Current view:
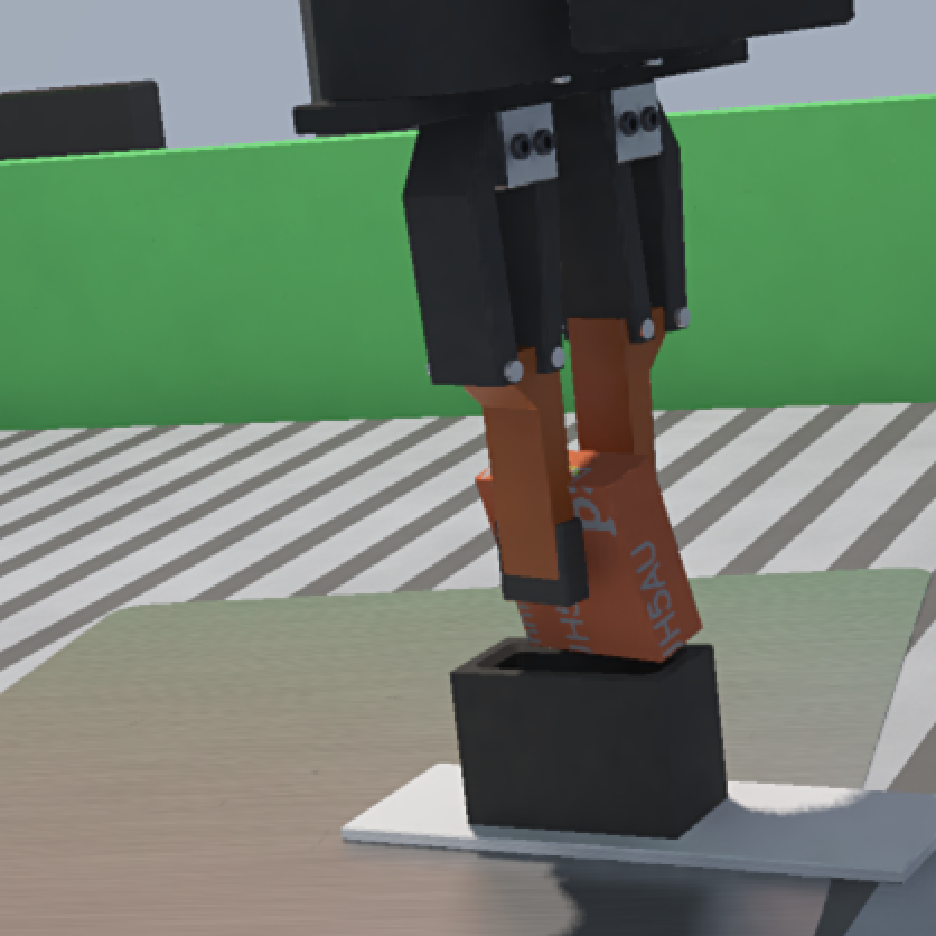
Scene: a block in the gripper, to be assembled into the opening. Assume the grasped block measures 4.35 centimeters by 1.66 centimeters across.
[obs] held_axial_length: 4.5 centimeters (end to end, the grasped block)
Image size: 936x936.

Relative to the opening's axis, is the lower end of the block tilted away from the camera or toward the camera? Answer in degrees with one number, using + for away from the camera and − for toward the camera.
9

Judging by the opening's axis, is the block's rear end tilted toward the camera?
yes

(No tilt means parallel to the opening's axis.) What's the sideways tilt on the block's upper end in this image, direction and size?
Left, 11°

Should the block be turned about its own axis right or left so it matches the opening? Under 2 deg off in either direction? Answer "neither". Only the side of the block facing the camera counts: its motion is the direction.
right

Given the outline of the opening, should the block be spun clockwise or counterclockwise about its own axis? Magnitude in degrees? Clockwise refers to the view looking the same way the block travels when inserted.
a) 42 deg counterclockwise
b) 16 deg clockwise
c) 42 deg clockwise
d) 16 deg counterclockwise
d

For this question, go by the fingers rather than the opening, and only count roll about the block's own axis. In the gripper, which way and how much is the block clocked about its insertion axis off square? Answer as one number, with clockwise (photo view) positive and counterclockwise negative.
6°

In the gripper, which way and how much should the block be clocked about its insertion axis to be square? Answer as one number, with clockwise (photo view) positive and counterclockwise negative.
-6°
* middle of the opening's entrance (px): [581, 657]
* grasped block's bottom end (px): [615, 636]
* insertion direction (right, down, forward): [0.10, 0.98, 0.19]
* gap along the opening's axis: 4.5 mm
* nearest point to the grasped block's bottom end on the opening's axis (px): [579, 639]
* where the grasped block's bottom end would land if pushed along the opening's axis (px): [617, 655]
